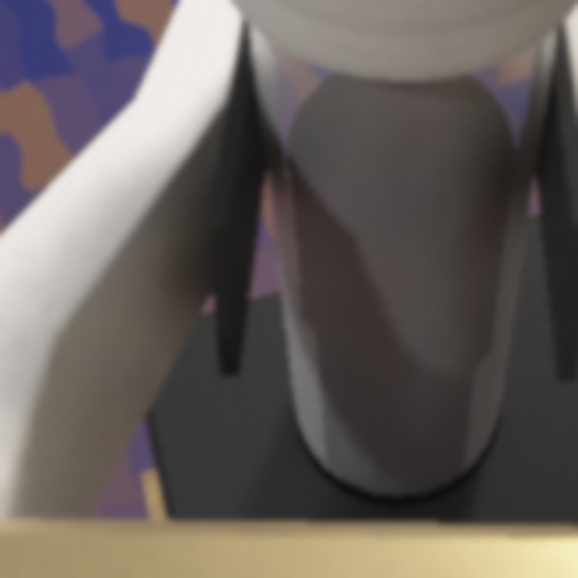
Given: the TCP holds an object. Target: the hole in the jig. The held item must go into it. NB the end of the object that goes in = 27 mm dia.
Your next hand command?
It's lined up and straight, so slide it straight in.
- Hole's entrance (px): [397, 400]
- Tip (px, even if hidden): [397, 393]
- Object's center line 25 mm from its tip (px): [399, 307]
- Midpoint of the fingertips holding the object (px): [402, 66]
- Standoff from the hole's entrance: 2.4 mm
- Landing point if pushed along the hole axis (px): [397, 400]
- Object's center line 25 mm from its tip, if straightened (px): [398, 307]
